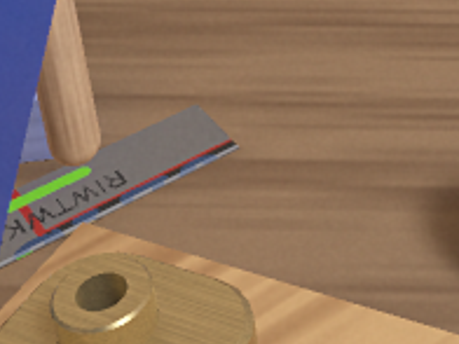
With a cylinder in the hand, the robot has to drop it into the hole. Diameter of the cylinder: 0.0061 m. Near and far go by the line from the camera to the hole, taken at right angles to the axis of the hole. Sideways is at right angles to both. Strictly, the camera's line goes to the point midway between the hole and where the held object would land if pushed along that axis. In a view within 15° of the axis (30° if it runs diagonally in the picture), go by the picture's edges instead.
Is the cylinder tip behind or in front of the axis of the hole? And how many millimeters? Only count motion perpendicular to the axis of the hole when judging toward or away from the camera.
Behind, 6.0 mm

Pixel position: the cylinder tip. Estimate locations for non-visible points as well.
(78, 160)

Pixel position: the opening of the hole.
(101, 291)

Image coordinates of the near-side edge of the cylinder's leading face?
(79, 166)

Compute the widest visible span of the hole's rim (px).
55 px

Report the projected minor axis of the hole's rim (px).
36 px

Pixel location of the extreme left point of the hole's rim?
(75, 300)

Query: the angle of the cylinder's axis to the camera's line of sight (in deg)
52 degrees

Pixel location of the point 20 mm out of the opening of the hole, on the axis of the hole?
(73, 166)

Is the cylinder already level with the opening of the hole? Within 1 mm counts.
No

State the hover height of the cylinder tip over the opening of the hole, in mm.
15.9 mm

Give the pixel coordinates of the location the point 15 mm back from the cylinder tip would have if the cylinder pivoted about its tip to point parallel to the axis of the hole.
(56, 60)

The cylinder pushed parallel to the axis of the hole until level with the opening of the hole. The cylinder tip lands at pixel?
(99, 257)

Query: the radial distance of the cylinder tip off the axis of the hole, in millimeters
6.0 mm
